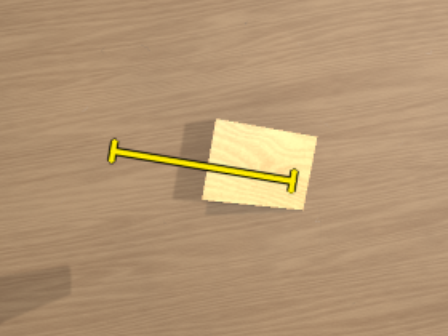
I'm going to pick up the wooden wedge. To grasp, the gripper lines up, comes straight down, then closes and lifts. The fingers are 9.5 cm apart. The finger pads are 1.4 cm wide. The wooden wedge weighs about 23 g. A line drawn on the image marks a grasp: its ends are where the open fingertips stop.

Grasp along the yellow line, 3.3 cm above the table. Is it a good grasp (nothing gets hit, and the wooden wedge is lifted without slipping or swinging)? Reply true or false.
false
